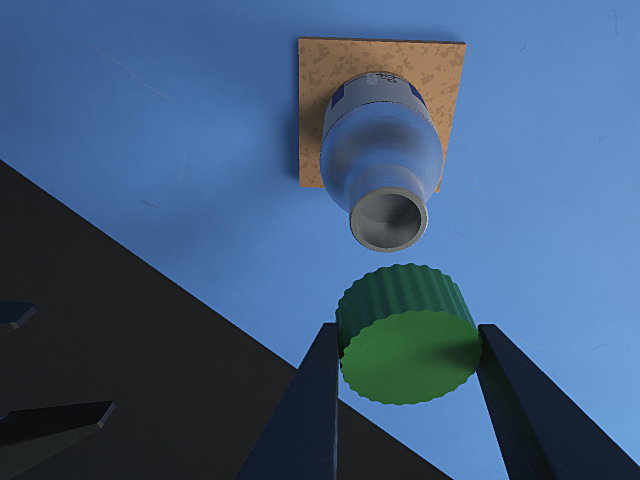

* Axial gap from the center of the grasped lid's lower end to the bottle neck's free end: 42.1 mm
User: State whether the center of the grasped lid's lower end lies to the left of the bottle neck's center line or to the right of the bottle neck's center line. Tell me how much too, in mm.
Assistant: 0.6 mm left
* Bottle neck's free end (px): (388, 222)
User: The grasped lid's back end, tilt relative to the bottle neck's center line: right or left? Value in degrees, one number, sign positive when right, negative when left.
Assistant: 5.3
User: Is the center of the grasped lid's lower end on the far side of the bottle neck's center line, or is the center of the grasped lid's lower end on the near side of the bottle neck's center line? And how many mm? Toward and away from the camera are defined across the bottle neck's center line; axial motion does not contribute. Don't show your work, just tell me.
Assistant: 1.7 mm to the far side
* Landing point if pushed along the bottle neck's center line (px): (387, 226)
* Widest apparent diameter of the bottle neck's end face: 76 px
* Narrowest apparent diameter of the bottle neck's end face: 63 px
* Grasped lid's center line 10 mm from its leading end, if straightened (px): (402, 341)
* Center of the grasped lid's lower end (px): (398, 313)
